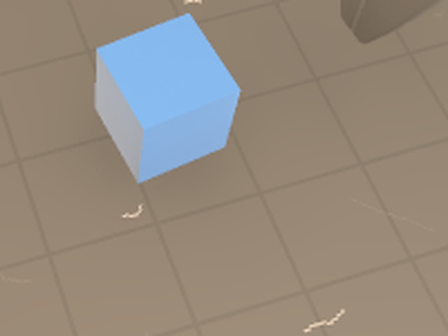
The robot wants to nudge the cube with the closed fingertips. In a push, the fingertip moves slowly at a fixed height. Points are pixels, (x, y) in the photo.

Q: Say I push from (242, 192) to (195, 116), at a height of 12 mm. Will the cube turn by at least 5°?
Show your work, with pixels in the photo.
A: In the photo, it goes mostly up.
The center of mass is at (163, 100).
The push's line passes right of the center of mass.
Pushing up, right of the center of mass, turns it counterclockwise.
Answer: Yes
